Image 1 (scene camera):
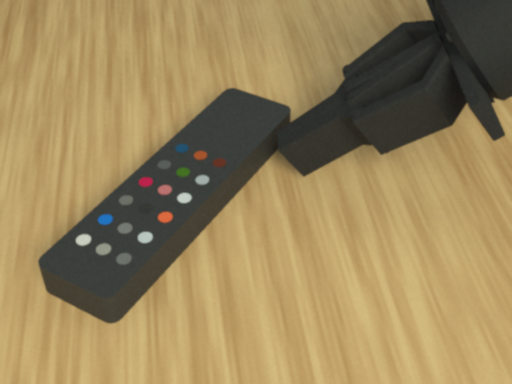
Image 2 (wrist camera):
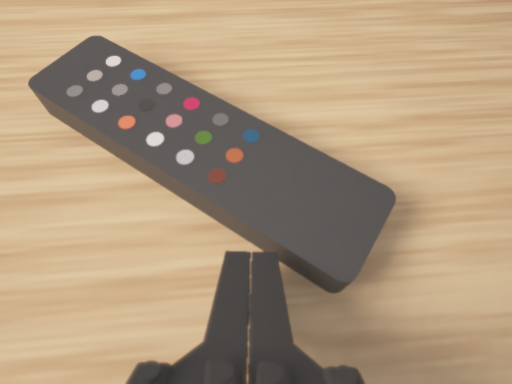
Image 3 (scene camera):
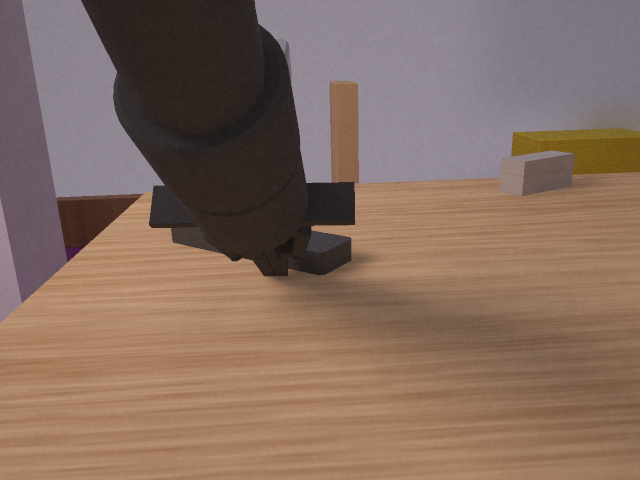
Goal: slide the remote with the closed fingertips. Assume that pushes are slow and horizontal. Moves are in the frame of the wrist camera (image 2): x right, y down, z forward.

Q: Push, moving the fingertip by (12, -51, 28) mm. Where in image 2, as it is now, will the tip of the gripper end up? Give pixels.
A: (277, 147)

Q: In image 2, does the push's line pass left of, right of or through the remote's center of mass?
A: Right of it

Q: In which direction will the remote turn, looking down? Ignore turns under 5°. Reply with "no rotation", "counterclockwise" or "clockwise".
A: counterclockwise

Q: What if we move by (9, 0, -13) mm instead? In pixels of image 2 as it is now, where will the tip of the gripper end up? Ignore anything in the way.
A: (277, 289)
